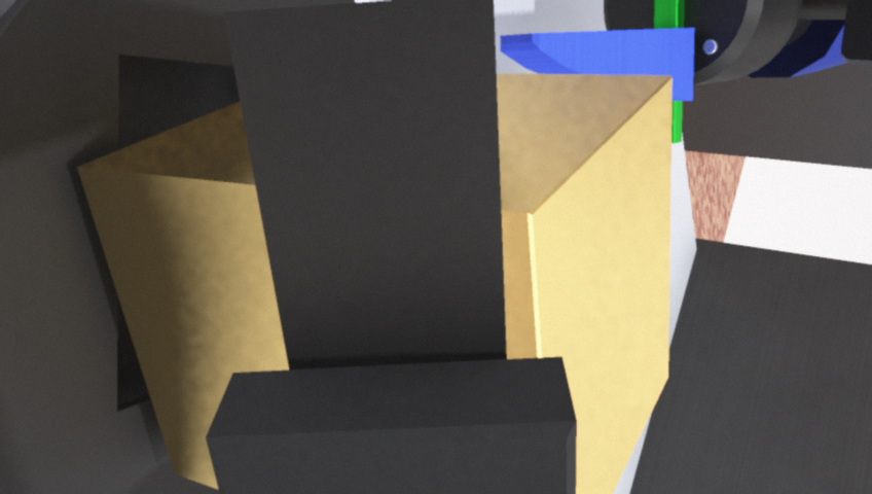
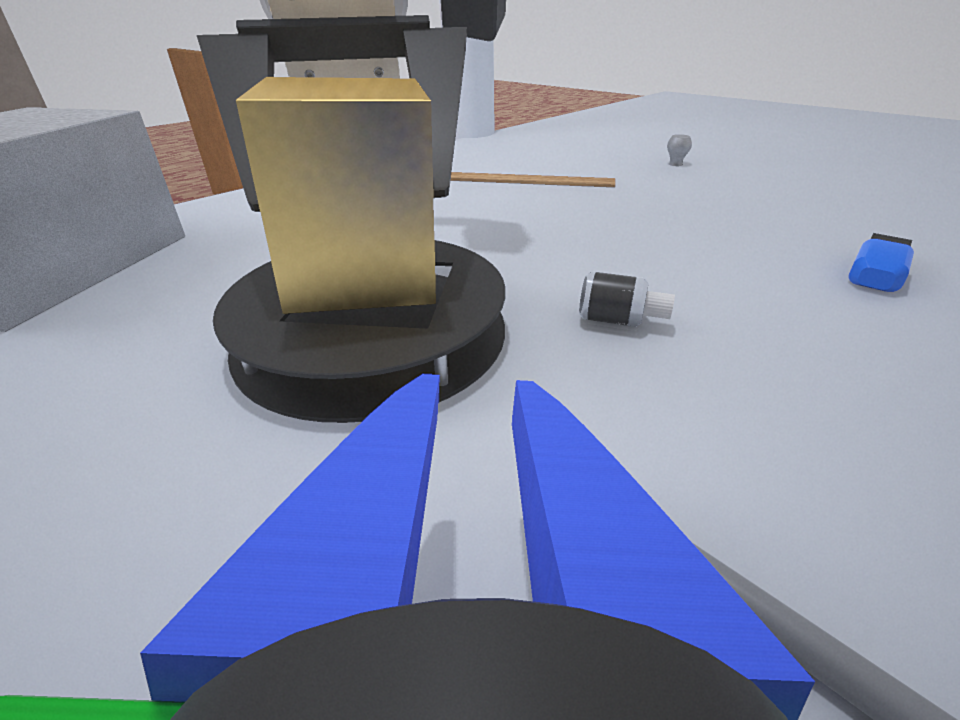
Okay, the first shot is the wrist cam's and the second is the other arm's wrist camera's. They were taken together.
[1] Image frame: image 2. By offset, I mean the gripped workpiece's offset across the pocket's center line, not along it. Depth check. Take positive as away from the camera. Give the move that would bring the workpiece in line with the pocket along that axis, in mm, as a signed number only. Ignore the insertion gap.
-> -5.3
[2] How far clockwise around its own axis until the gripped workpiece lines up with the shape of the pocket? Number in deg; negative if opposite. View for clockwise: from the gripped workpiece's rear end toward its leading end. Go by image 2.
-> 18
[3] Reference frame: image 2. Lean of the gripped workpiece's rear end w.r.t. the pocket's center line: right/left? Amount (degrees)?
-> Right, 3°
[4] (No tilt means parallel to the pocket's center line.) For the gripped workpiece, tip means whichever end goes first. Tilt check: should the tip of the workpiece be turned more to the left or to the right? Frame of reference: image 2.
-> right
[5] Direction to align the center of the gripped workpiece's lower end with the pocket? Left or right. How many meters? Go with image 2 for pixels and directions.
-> Right, 0.0047 m
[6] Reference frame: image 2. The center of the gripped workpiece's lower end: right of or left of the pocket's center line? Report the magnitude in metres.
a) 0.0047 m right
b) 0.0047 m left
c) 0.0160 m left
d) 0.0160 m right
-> b
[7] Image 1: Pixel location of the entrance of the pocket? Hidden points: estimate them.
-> [243, 222]
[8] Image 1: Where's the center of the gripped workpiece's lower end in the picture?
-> [247, 258]
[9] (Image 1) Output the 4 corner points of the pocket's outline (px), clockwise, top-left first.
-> [118, 54], [341, 77], [327, 334], [117, 411]
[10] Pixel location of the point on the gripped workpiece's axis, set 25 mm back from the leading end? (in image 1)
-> [350, 275]
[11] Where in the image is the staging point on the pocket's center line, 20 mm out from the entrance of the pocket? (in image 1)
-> [323, 237]
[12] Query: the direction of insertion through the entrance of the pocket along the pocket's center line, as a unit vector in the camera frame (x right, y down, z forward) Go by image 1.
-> [-0.87, -0.16, 0.46]
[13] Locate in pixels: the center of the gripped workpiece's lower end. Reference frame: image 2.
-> [361, 276]
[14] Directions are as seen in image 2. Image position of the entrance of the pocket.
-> [374, 289]
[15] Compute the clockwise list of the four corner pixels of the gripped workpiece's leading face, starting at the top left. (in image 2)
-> [298, 253], [422, 248], [435, 304], [282, 314]
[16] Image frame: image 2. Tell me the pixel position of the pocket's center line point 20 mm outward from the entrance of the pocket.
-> [367, 246]
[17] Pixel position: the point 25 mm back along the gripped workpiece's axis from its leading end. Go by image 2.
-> [355, 222]
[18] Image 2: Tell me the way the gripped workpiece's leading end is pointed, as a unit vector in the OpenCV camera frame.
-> [-0.03, 0.82, 0.57]
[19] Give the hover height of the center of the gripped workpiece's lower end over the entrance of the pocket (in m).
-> 0.0042 m
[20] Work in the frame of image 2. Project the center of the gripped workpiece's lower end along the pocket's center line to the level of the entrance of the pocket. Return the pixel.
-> [362, 285]
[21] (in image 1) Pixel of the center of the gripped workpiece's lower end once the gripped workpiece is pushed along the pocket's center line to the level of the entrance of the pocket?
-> [231, 255]
